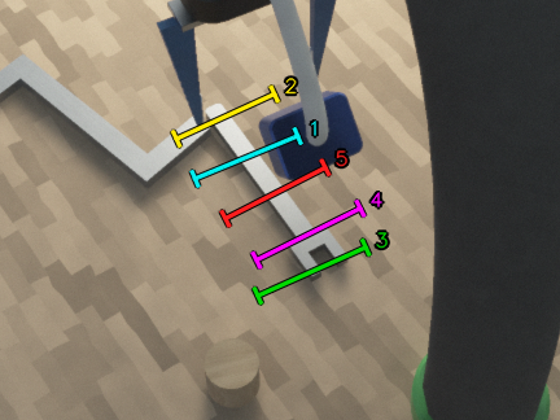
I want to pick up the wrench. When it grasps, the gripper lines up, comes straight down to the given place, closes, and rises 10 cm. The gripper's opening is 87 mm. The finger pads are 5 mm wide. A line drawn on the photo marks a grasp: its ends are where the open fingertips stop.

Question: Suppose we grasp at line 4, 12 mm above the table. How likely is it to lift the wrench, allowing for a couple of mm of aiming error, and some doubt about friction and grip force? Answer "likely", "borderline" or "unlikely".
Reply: unlikely
